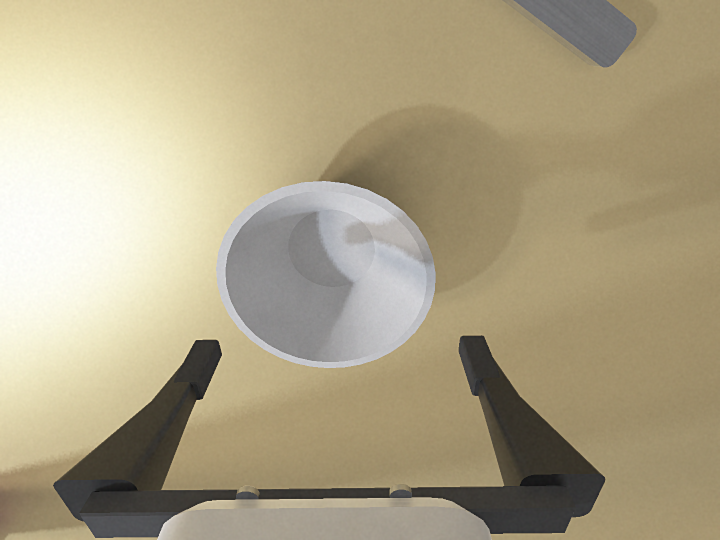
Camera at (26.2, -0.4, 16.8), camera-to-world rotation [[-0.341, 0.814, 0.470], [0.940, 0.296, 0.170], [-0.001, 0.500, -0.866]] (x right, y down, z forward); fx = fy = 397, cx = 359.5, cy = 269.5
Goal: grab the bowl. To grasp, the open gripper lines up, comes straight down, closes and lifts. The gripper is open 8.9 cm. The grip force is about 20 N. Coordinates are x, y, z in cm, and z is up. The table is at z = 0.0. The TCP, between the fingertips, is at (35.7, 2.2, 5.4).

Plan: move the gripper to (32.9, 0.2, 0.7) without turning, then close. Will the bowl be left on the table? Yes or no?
No

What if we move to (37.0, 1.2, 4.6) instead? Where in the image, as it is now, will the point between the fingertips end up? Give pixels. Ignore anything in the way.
(305, 350)

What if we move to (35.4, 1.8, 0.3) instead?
(338, 267)

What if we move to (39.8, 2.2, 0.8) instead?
(318, 343)

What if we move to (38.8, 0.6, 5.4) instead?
(277, 390)

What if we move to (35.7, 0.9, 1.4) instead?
(315, 279)
